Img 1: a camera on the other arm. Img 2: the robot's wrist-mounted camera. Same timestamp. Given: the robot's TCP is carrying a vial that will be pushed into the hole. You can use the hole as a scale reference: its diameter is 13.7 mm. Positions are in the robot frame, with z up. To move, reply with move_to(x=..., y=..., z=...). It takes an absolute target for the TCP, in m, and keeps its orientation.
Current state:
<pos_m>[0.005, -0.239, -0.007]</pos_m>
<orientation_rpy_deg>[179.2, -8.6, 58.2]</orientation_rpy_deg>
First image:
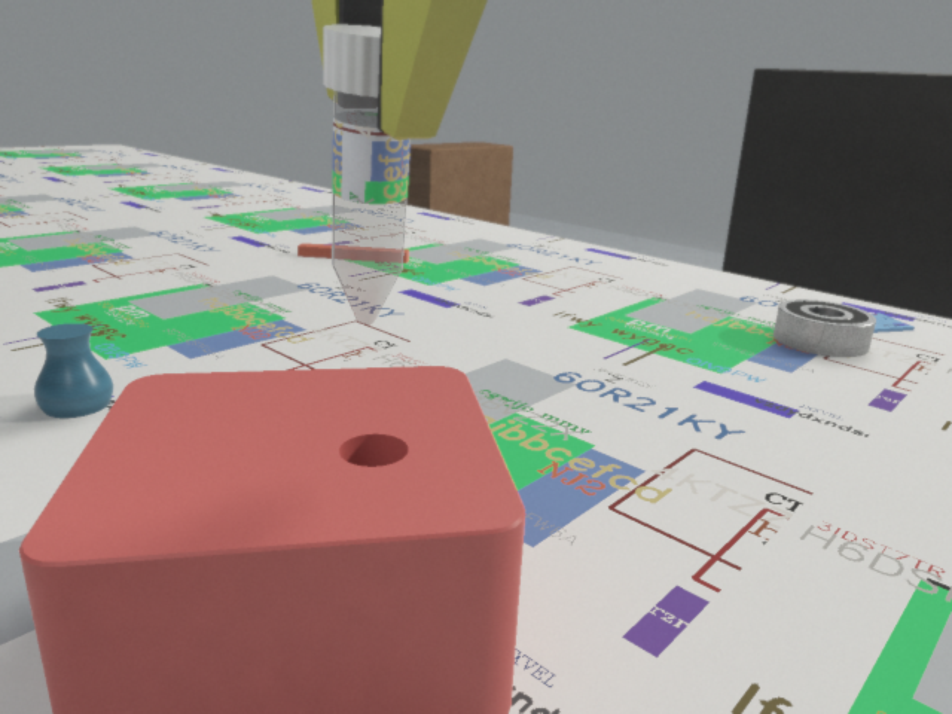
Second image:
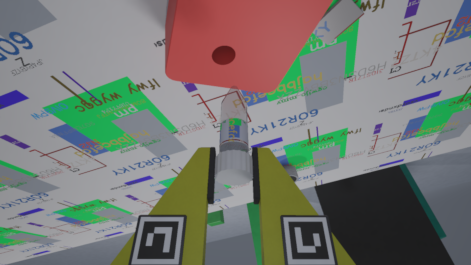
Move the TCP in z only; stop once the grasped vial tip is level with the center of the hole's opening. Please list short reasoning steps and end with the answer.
Now at [0.005, -0.239, -0.007]
Move by [0.000, 0.000, -0.026]
x: 0.005 + 0.000 = 0.005
y: -0.239 + 0.000 = -0.239
z: -0.007 - 0.026 = -0.033
Final answer: move_to(x=0.005, y=-0.239, z=-0.033)

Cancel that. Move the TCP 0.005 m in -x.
move_to(x=0.000, y=-0.239, z=-0.007)
